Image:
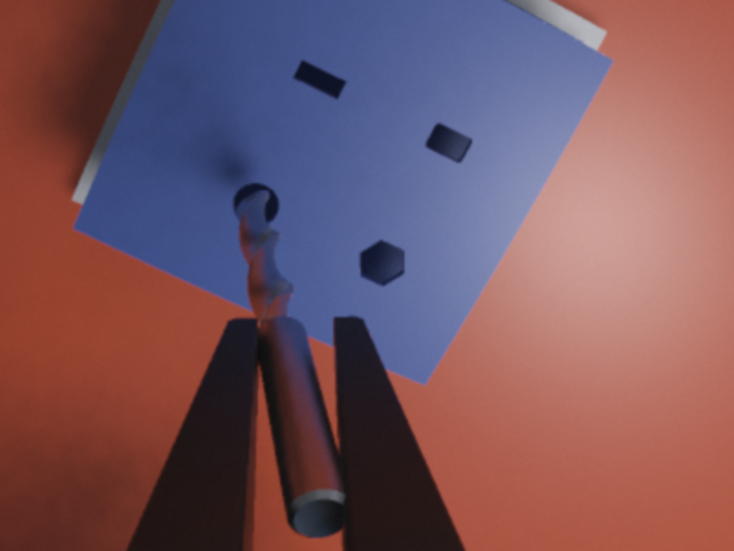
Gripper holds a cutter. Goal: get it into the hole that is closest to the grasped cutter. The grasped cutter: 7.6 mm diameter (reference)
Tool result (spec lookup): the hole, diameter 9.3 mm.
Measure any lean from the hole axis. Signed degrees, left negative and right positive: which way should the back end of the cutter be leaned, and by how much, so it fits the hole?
-8°

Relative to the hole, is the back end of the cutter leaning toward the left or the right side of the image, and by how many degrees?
Toward the right side, 8 degrees

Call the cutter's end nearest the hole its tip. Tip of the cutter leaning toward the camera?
Yes

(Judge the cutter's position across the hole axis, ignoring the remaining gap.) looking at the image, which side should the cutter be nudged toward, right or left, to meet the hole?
right

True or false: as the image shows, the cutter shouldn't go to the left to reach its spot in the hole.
True

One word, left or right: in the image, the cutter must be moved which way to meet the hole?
right

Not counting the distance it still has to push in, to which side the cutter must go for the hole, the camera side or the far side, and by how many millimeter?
To the far side, 2.9 mm.
